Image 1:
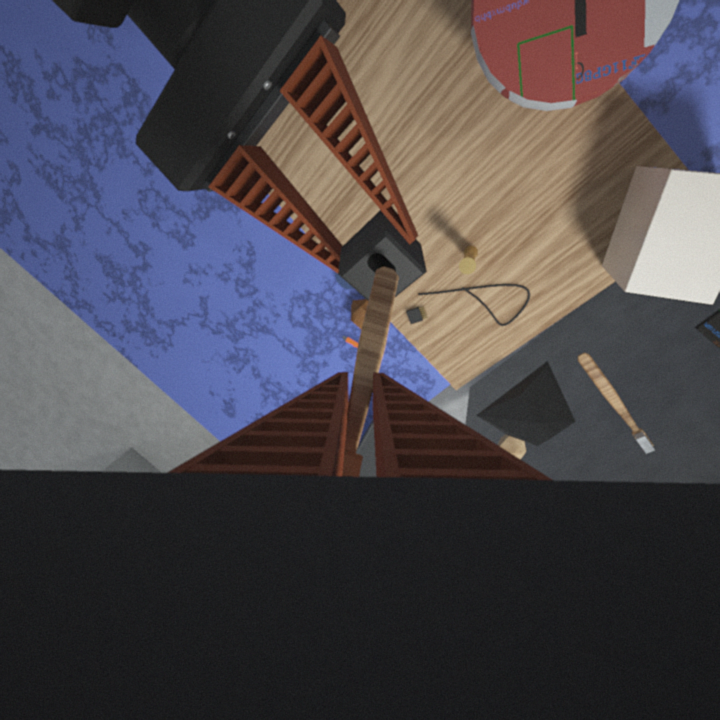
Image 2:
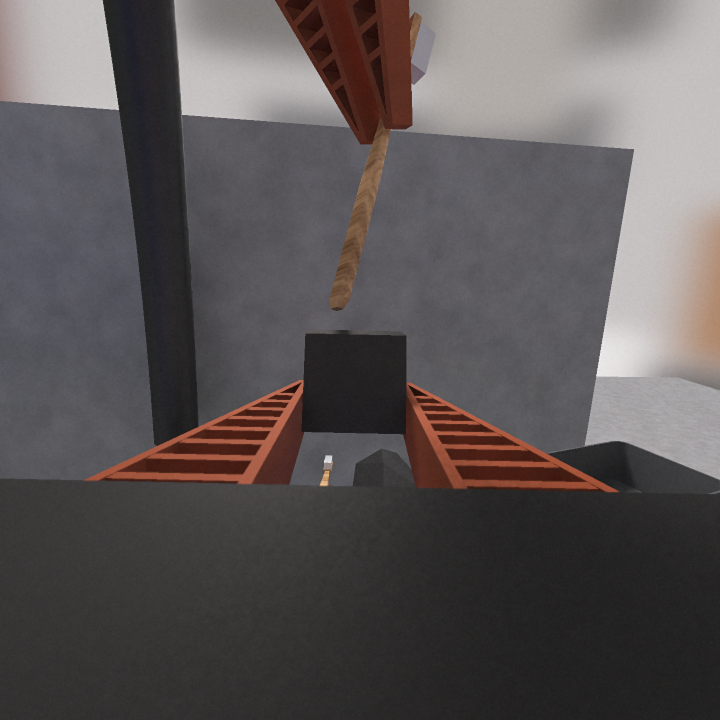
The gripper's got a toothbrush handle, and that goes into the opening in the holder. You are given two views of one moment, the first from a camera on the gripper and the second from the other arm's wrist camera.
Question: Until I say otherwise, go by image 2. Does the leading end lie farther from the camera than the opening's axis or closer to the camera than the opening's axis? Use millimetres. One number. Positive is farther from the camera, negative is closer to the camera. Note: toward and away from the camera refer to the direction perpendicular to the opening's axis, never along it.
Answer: -0.1
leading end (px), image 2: [336, 308]
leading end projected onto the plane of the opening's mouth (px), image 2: [335, 335]
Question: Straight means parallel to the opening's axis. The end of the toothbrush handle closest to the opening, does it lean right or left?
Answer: It leans left.
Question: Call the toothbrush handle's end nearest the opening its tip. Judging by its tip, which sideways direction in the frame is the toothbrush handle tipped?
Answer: Left
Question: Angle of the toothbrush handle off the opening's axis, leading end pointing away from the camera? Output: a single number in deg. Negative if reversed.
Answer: 1
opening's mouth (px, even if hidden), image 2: [347, 336]
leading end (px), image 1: [388, 270]
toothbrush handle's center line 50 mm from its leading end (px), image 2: [365, 198]
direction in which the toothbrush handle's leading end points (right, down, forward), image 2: [-0.24, 0.96, -0.13]
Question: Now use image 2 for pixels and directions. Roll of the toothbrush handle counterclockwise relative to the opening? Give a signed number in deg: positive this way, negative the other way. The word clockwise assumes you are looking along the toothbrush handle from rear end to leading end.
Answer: 29
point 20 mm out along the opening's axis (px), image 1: [382, 284]
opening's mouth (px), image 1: [381, 266]
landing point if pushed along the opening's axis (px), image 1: [387, 260]
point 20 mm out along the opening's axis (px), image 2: [348, 288]
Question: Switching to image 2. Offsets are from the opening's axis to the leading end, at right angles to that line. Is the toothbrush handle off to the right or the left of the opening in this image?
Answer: The left
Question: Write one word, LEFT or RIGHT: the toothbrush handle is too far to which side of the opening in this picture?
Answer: LEFT
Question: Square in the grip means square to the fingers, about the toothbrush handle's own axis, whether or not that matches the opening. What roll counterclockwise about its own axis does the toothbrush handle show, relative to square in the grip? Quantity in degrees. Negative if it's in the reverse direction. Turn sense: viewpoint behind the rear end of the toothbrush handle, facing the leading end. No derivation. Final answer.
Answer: -15
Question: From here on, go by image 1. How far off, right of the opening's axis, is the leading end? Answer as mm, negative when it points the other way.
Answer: 3.5
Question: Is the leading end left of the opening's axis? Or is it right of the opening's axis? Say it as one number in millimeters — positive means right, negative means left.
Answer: 3.5
